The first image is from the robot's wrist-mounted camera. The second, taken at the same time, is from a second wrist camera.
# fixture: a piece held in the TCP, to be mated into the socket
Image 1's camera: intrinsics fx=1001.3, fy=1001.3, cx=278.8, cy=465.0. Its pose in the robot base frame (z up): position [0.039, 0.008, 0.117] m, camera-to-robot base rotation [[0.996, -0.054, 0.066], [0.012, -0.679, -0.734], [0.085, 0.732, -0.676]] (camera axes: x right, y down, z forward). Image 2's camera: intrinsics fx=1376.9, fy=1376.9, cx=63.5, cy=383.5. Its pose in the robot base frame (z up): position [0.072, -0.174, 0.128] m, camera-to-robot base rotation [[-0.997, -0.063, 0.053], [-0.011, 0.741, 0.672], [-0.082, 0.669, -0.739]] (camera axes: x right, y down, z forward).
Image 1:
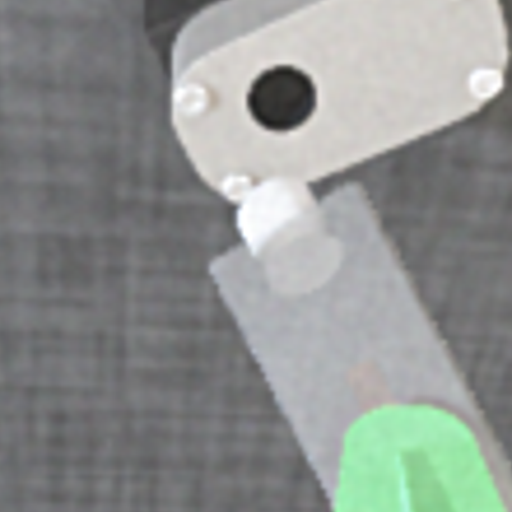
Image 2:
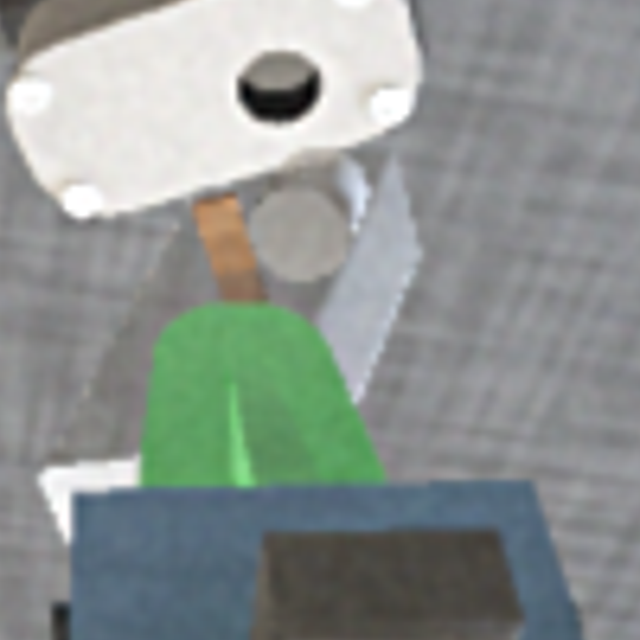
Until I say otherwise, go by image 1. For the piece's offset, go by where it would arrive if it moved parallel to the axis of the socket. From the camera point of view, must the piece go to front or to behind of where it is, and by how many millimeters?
To front, 2.2 mm
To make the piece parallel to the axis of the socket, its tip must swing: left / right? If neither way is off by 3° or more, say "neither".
right
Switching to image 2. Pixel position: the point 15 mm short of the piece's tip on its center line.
(293, 243)
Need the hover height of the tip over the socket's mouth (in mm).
29.0
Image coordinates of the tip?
(319, 189)
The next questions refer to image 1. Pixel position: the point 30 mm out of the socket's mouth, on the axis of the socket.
(299, 195)
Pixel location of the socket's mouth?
(282, 99)
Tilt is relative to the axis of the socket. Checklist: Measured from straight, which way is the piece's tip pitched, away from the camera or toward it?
The tip is pitched 11° toward the camera.
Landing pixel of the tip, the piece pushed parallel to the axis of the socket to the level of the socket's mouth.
(261, 115)
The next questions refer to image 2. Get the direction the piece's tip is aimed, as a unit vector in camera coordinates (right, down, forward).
[0.34, -0.52, 0.78]
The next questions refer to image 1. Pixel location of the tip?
(274, 208)
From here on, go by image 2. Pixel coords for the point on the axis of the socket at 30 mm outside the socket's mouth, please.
(287, 211)
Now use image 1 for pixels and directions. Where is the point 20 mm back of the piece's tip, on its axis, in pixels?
(322, 298)
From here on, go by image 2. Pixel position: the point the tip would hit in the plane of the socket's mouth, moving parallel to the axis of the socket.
(307, 72)
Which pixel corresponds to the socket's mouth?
(279, 88)
